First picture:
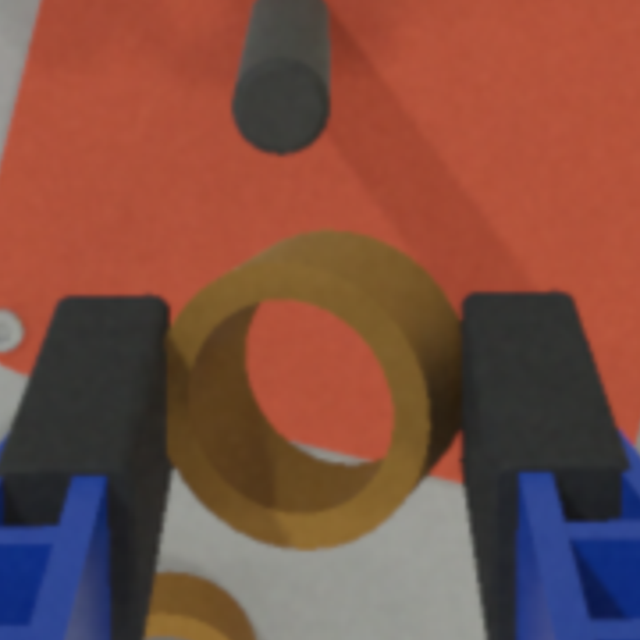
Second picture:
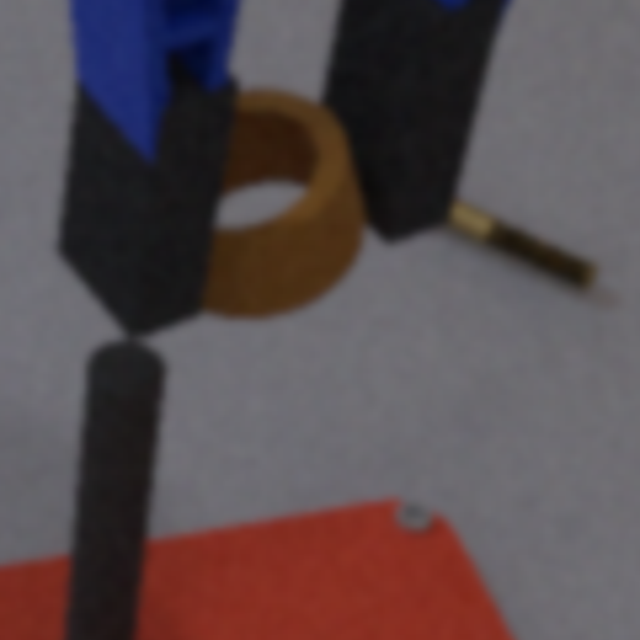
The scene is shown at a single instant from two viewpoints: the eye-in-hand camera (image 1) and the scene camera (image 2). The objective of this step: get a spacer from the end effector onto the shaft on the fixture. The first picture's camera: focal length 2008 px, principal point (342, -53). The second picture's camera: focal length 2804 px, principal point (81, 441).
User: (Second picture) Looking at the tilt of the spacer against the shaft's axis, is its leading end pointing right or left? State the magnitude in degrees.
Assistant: Right, 17 deg
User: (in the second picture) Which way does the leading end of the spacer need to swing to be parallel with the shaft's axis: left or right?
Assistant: Left
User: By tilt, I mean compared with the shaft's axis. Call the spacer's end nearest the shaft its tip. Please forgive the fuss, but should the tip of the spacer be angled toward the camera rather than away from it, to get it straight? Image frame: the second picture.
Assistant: Yes
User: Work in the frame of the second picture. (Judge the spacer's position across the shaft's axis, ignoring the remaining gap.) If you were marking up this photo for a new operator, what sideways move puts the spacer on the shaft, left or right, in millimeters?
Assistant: Left, 14.4 mm
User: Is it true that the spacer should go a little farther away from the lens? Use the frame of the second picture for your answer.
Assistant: Yes
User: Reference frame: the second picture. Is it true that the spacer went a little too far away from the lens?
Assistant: No
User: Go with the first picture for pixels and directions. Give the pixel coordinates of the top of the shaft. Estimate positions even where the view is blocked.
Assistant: (280, 108)
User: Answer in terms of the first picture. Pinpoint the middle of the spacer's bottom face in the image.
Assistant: (340, 363)
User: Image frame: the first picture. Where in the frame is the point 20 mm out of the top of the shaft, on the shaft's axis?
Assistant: (276, 155)
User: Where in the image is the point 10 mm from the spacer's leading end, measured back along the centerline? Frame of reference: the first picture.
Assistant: (300, 397)
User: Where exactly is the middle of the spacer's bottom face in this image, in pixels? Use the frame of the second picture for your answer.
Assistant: (264, 241)
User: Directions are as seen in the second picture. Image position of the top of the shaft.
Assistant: (127, 361)
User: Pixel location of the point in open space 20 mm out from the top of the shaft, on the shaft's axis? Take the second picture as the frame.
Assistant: (139, 237)
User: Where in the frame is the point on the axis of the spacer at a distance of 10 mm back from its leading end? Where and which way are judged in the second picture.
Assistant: (246, 183)
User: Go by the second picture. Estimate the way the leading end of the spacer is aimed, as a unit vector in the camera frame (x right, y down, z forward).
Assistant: [0.25, 0.59, 0.77]
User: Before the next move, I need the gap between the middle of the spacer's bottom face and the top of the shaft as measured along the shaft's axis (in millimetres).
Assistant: 29.3 mm
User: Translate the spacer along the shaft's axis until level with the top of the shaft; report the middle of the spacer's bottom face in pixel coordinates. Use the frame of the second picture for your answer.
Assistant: (237, 427)
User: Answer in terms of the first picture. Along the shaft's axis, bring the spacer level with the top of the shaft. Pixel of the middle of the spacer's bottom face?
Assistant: (338, 266)
